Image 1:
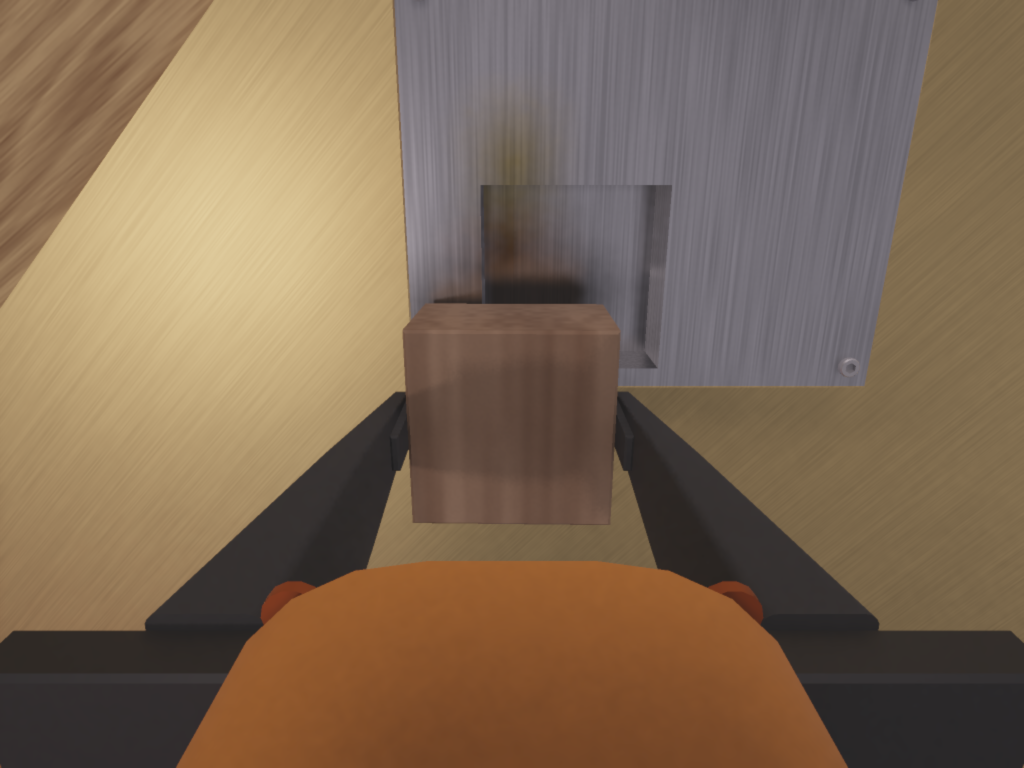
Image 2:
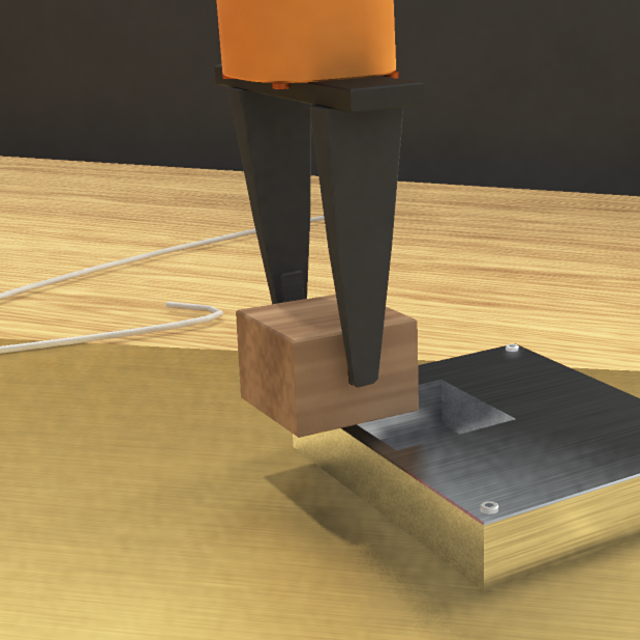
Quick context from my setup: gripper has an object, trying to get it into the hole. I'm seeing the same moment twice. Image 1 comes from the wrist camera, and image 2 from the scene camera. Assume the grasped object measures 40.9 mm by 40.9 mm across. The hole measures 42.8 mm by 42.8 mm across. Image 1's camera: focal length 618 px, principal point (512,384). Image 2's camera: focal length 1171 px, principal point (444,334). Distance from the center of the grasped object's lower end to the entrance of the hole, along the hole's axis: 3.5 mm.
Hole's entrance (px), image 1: (573,281)
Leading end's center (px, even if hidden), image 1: (513,387)
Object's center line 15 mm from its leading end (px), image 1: (512,408)
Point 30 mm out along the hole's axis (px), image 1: (588,306)
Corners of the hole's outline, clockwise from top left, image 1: (480,184), (672,184), (657,368), (483,368)
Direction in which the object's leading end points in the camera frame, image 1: [0.02, -0.30, 0.95]
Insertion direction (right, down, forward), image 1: [0.00, -0.32, 0.95]
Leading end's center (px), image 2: (328,405)
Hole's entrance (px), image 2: (420,412)
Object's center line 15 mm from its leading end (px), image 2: (326,359)
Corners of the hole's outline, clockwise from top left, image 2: (328,405), (441,379), (516,419), (396,450)
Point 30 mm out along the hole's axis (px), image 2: (418,320)
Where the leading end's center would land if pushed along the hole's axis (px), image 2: (328,415)
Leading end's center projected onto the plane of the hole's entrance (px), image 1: (513,383)
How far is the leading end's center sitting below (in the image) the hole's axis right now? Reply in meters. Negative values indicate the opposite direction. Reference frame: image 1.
+0.0252
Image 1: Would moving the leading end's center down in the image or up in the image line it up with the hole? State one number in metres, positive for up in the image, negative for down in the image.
+0.0252
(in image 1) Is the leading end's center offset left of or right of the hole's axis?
Left
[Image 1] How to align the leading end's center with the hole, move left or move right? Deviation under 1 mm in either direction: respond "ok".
Right
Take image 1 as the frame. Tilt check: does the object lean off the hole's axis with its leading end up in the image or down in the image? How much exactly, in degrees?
1.0° down
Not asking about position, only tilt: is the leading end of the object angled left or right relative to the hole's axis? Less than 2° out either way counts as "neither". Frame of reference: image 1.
neither
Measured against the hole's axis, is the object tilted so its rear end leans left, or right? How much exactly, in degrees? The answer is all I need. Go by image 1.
1.2° left
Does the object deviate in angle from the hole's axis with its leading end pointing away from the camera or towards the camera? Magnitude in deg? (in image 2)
1.5° towards
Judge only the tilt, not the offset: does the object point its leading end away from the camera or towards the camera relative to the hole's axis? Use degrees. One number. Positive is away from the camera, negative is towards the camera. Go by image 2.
-1.5
